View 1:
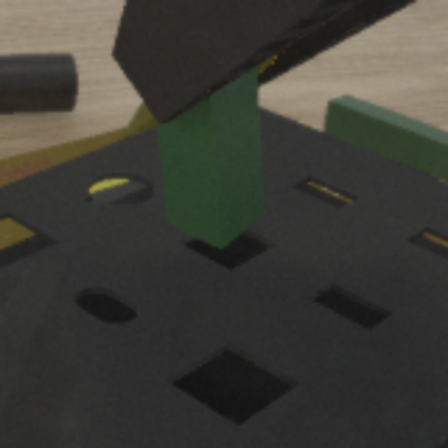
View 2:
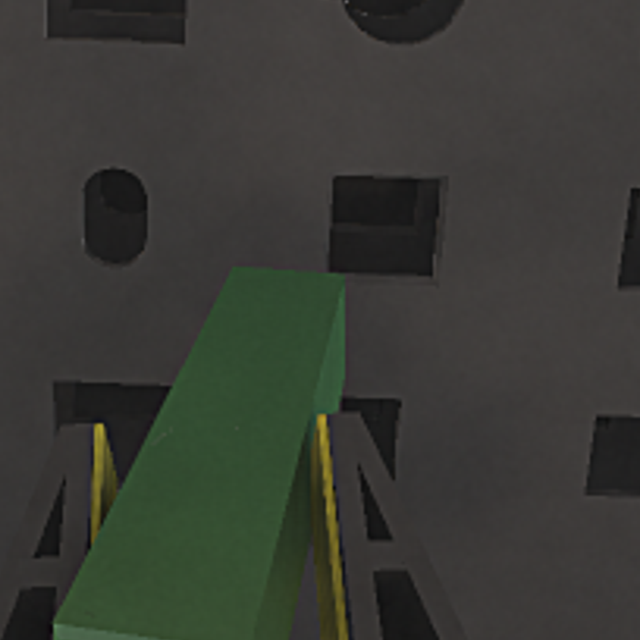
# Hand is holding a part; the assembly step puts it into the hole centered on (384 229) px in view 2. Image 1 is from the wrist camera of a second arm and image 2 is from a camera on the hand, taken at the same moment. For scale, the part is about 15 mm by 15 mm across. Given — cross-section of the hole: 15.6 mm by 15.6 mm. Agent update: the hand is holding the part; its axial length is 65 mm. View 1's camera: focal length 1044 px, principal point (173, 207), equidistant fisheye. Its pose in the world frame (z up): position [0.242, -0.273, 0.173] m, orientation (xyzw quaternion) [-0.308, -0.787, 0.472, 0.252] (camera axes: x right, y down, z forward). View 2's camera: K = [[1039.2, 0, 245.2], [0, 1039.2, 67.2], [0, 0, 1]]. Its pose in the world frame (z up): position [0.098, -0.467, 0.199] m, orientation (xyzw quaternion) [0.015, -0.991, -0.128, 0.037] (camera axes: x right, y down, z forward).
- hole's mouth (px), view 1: (227, 242)
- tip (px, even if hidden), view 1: (216, 221)
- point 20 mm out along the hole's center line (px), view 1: (233, 167)
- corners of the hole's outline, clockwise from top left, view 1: (180, 241), (224, 219), (273, 244), (230, 267)
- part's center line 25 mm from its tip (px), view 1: (208, 125)
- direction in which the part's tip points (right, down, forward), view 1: [0.08, 0.80, 0.59]
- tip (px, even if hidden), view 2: (290, 319)
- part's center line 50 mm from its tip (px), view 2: (199, 584)
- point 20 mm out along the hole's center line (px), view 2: (403, 293)
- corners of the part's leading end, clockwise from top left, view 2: (239, 268), (341, 276), (340, 370), (241, 360)
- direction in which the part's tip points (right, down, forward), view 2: [0.20, -0.24, 0.95]
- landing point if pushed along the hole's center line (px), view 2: (287, 272)
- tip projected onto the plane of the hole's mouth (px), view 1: (211, 276)
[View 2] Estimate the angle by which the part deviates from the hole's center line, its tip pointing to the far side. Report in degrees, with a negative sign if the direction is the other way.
2.6
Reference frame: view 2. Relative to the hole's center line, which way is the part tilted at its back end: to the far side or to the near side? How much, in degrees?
near side, 2.6°
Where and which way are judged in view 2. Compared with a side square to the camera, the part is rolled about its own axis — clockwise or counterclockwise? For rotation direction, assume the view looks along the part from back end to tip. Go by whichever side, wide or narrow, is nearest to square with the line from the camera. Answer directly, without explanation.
counterclockwise
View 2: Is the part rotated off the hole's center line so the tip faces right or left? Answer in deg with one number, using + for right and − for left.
10.8
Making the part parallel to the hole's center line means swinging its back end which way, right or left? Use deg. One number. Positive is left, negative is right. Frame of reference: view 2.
-10.8
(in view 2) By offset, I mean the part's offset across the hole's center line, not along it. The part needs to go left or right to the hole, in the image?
Right
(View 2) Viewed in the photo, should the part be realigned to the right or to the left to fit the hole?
Right
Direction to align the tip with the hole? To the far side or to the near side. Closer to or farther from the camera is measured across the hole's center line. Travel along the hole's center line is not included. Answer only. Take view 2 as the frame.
near side
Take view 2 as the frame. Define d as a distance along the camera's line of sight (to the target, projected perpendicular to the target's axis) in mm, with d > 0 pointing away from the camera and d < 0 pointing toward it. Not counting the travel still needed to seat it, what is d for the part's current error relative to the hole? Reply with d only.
4.3
